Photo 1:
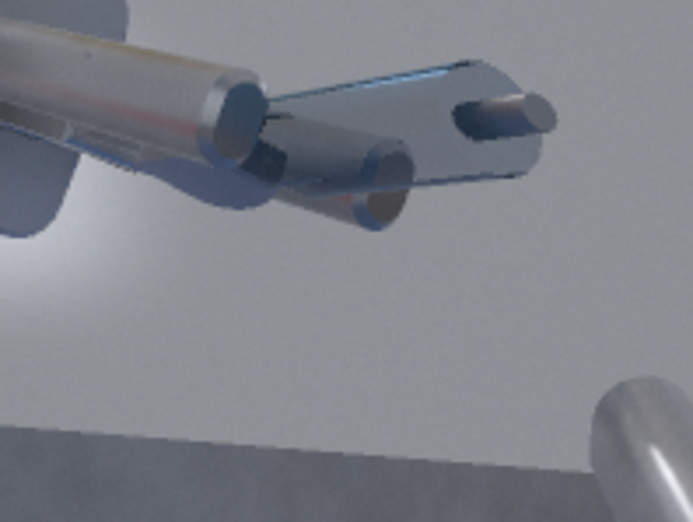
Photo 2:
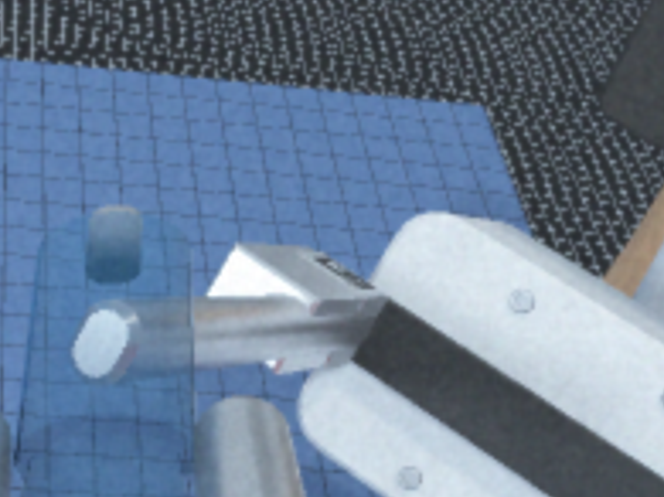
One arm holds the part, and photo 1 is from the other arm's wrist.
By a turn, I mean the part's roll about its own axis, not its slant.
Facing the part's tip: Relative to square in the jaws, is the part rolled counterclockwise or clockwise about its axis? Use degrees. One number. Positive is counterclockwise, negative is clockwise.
-7

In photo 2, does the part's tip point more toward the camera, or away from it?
Away
